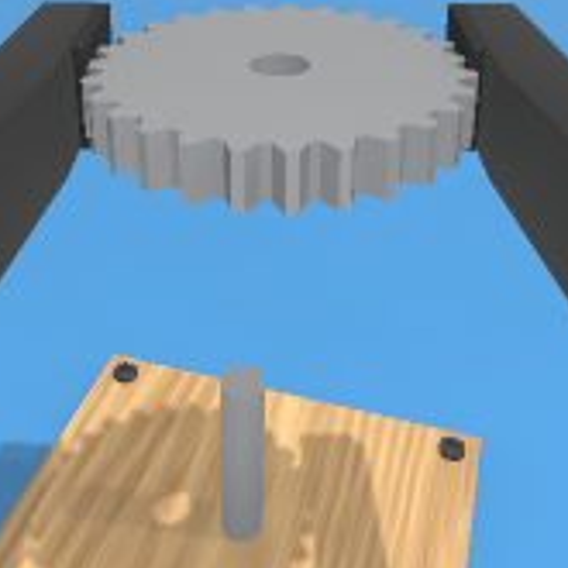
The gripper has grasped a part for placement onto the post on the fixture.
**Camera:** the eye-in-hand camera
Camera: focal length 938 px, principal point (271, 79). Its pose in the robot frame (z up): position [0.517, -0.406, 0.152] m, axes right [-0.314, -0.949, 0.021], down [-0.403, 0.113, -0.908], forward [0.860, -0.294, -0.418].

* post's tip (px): (242, 381)
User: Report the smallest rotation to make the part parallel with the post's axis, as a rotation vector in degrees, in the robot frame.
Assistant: [0, -3, 0]
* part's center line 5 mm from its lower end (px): (279, 81)
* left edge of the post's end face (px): (220, 380)
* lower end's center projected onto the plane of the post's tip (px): (270, 436)
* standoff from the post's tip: 56.4 mm
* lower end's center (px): (279, 116)
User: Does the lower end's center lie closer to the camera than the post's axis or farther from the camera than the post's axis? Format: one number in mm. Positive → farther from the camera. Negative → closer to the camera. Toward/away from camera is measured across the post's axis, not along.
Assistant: -12.1
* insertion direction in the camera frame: [-0.02, 0.91, 0.42]
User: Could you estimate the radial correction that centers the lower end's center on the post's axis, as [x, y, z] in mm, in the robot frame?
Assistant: [13.0, 0.7, 0.0]
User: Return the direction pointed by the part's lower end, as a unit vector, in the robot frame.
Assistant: [-0.04, -0.01, -1.00]
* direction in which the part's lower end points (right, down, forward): [0.00, 0.92, 0.38]
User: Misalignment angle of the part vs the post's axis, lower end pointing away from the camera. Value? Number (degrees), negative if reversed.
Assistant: -2
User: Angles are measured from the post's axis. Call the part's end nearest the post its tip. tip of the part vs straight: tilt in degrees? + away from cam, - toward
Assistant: -2°
